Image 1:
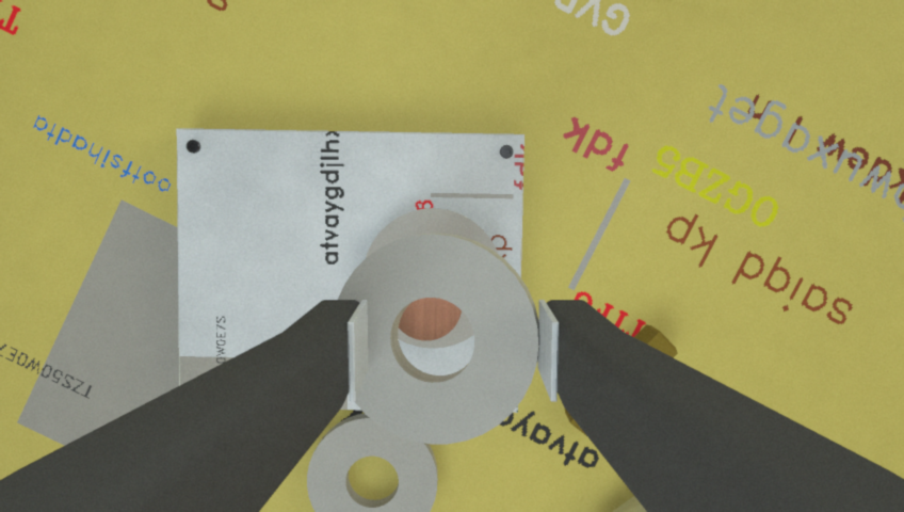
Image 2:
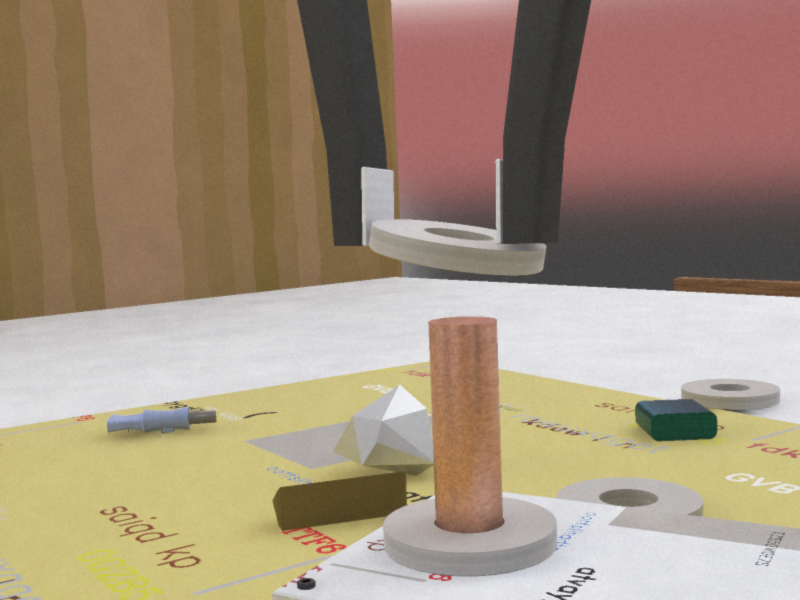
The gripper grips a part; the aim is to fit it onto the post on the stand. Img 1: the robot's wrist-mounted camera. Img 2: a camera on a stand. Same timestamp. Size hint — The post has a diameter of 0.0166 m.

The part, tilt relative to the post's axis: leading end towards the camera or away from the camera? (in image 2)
Away
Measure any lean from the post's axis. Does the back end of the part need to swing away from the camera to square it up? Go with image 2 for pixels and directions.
Yes
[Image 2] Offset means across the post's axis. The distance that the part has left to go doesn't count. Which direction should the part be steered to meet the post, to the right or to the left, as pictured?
It should be steered to the right.
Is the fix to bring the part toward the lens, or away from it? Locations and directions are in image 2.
Toward the lens, 4.7 mm.
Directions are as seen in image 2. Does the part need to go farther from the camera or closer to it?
Closer to the camera, by 4.7 mm.
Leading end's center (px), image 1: [437, 334]
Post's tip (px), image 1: [426, 305]
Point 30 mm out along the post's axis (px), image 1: [419, 331]
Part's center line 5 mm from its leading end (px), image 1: [432, 339]
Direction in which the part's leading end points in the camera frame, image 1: [0.19, -0.06, 0.98]
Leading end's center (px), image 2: [455, 257]
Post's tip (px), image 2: [462, 320]
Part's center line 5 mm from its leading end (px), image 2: [458, 237]
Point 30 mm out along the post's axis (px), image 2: [458, 195]
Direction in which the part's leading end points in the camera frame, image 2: [-0.12, 0.97, 0.20]
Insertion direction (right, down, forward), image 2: [0.04, 0.99, 0.10]
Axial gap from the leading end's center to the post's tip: 15.1 mm
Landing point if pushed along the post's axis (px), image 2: [457, 318]
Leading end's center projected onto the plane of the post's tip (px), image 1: [439, 321]
